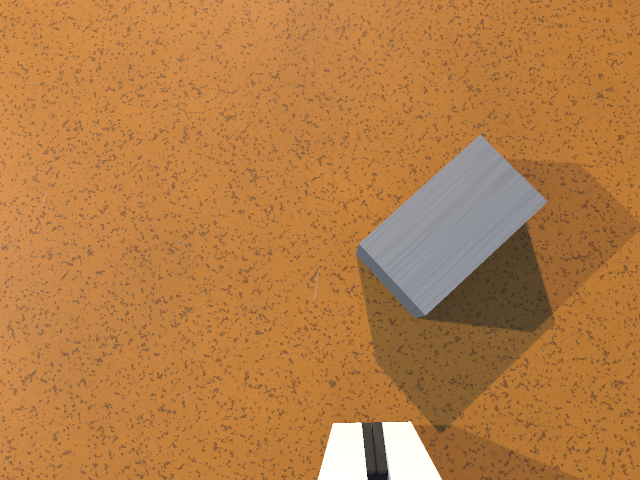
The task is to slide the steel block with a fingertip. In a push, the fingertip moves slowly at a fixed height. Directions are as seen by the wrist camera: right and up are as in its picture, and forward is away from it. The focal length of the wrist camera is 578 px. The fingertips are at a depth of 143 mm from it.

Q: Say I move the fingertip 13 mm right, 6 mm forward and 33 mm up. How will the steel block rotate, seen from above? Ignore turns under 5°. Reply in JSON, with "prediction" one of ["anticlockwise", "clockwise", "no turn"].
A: {"prediction": "no turn"}
